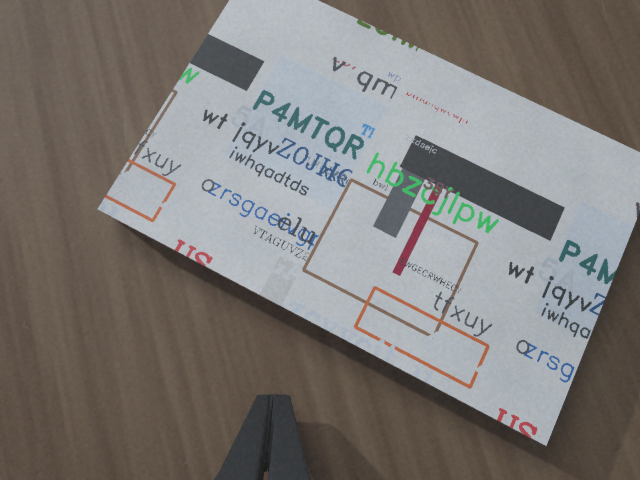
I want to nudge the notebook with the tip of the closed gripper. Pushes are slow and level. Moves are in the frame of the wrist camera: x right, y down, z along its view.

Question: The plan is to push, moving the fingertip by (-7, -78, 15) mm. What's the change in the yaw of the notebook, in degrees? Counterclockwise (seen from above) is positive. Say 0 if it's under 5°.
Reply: -30

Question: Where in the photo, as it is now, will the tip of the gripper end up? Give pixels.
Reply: (255, 129)

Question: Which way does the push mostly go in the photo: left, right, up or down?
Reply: up

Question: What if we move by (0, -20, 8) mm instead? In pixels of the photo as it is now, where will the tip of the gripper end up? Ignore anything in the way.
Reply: (276, 321)
